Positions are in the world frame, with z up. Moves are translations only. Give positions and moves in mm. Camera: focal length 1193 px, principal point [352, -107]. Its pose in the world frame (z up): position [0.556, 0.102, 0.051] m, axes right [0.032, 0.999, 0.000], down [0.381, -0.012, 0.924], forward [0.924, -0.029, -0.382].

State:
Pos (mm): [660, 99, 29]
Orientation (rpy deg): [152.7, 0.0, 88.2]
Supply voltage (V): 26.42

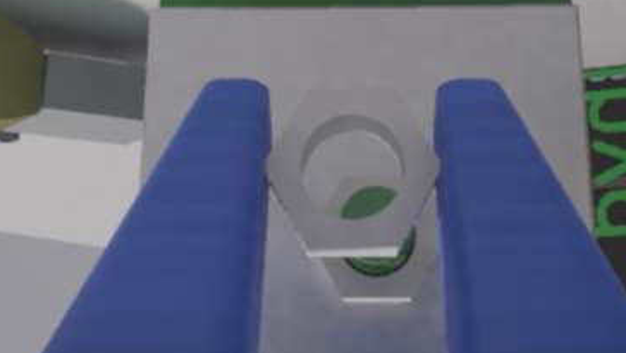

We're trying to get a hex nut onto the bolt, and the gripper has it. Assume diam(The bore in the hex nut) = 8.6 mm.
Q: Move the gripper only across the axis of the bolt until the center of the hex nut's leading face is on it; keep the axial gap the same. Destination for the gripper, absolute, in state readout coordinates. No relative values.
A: [660, 101, 30]
